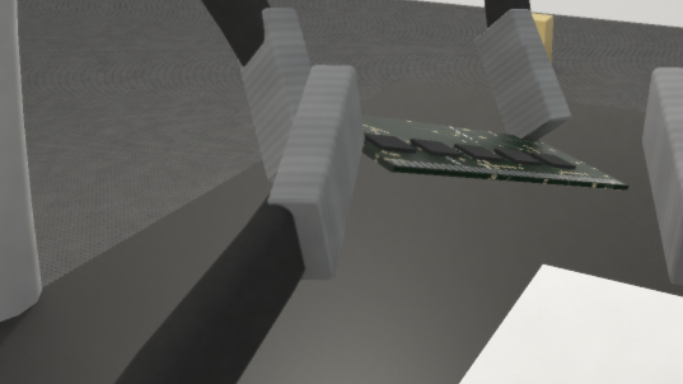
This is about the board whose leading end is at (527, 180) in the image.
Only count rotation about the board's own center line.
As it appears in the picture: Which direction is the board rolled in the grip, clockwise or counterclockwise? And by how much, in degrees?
12° clockwise
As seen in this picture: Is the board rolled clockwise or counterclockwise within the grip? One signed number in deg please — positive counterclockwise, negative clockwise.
-12
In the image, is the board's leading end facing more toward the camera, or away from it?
toward
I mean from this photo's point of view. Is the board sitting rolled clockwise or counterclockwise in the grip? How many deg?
12° clockwise
